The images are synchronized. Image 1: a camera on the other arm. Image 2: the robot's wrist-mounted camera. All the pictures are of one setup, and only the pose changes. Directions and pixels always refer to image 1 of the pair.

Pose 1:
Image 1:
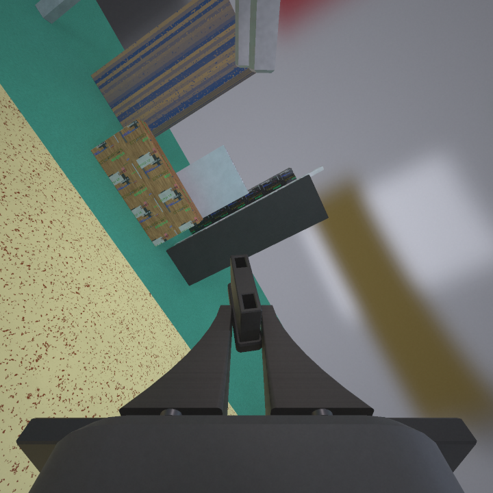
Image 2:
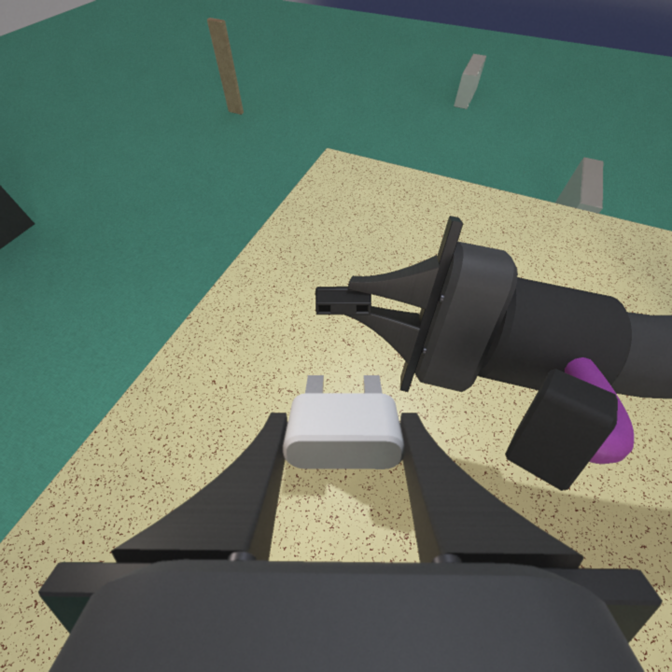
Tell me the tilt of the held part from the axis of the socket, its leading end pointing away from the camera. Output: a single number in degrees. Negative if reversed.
0
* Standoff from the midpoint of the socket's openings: 69 mm

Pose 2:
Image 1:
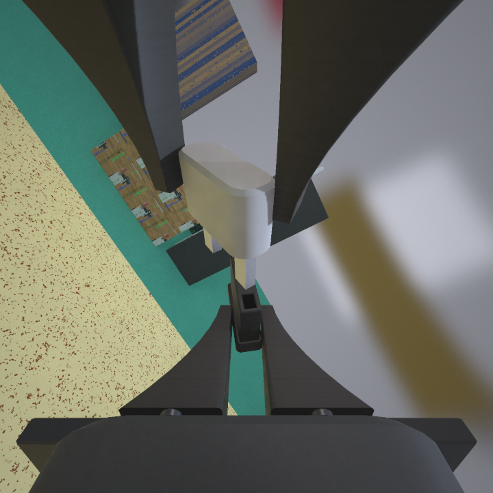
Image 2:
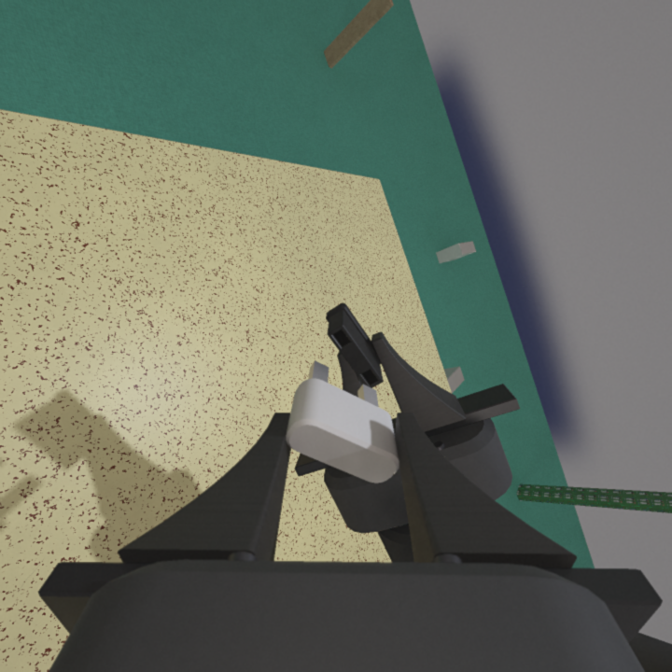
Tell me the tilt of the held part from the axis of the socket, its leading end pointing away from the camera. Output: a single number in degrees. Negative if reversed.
4
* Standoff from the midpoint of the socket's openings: 9 mm

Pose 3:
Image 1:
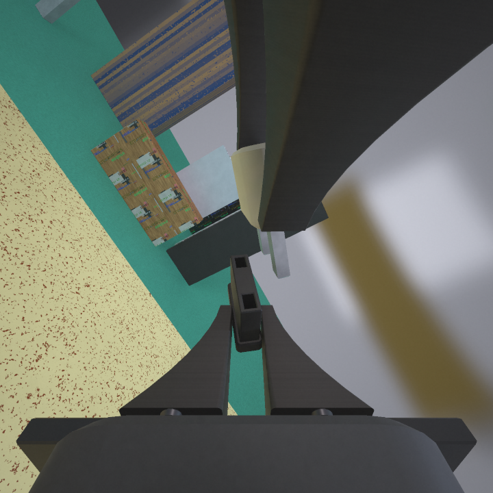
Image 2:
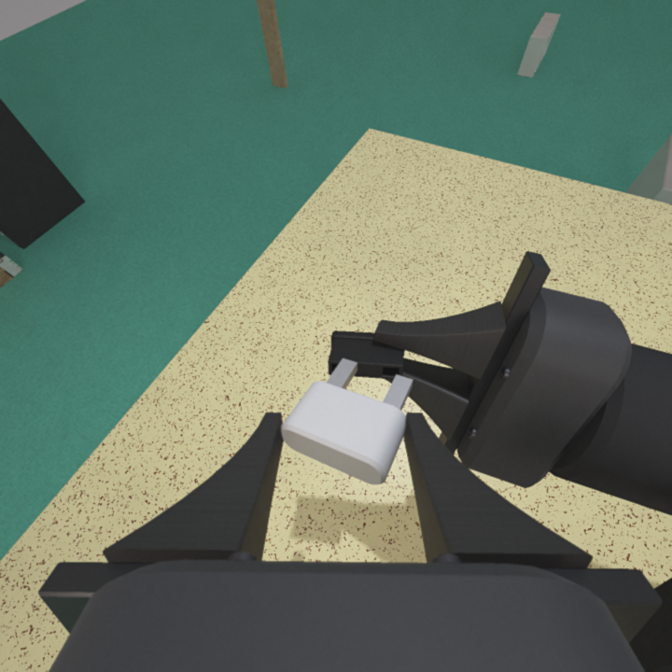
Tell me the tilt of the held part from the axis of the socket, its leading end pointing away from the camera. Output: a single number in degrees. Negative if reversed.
-17
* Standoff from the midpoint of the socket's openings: 13 mm

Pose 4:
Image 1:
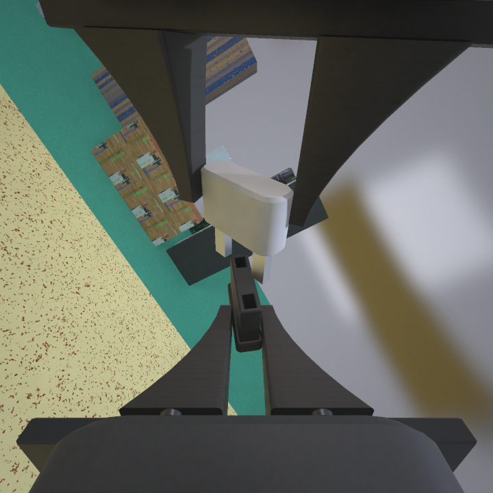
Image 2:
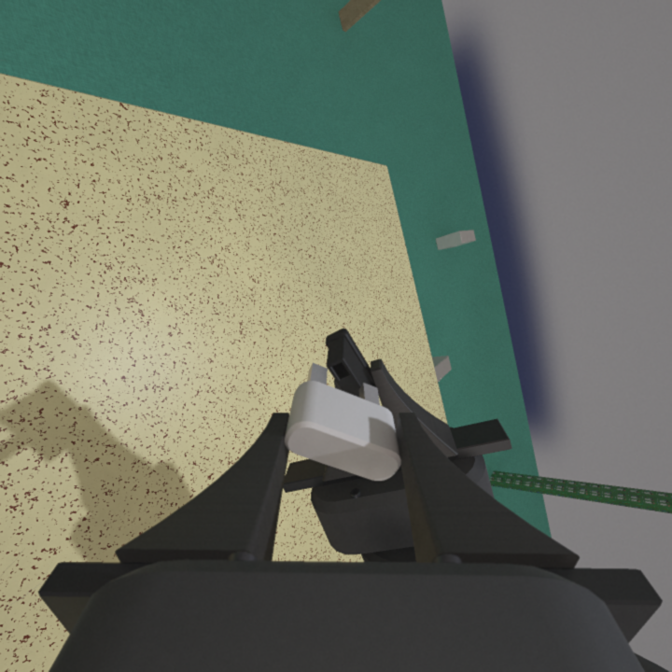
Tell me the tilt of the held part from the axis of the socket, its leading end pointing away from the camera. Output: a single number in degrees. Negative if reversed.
1
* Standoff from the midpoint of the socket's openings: 1 mm

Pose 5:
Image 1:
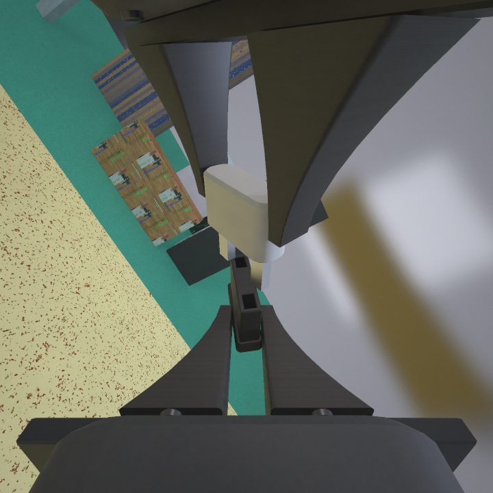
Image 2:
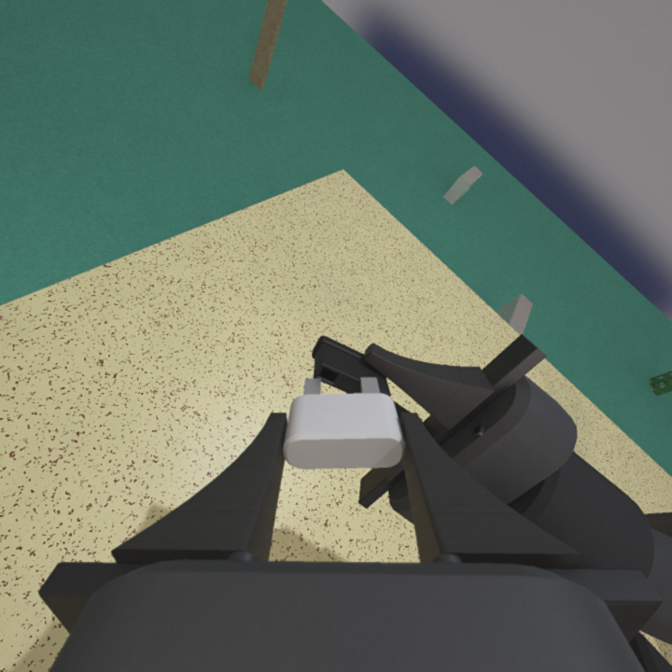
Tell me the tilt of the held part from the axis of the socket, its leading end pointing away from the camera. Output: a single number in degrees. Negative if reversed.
0
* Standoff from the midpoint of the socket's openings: 0 mm

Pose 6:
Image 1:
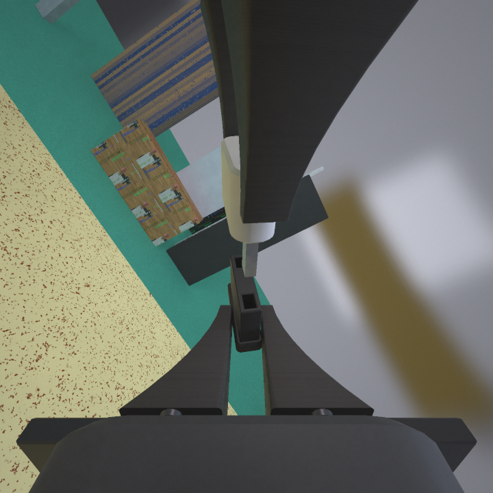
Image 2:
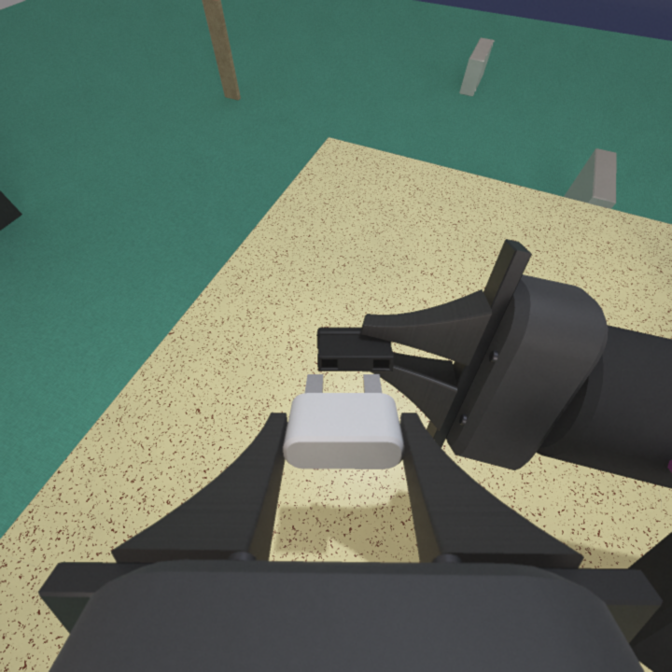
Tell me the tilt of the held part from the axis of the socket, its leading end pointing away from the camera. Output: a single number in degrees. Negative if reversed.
0
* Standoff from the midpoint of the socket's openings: 10 mm
